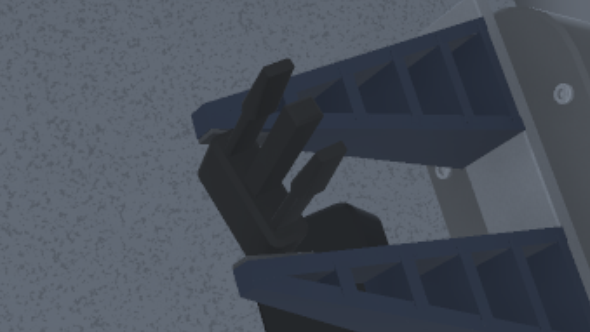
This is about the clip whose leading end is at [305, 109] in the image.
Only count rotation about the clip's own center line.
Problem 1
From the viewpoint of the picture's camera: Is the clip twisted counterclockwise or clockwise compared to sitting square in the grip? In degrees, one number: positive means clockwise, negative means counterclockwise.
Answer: -16

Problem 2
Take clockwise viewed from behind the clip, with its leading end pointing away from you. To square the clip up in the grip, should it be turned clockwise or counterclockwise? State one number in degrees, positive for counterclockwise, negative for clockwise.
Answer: 16
